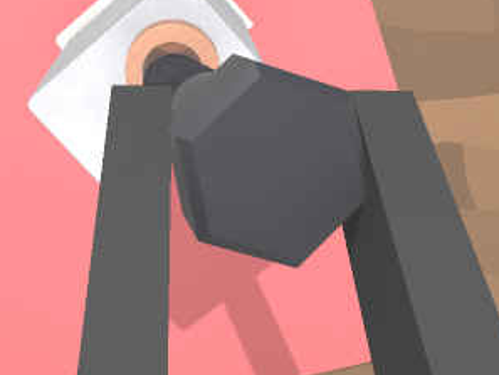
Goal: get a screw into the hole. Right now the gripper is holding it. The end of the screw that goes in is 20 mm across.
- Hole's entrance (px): (172, 71)
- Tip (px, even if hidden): (172, 82)
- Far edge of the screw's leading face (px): (172, 110)
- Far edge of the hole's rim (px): (171, 100)
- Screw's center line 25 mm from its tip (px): (186, 93)
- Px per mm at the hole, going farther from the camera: 2.8
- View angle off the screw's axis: 12°
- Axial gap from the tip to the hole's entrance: 14.0 mm
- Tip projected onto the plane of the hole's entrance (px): (172, 70)
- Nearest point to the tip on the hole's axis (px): (172, 83)
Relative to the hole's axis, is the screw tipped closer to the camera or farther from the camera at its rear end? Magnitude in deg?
10° closer
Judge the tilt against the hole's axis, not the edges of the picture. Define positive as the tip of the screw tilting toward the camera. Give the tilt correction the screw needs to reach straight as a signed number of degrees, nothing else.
10
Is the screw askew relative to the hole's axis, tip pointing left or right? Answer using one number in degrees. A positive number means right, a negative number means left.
-10
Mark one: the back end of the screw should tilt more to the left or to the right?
left
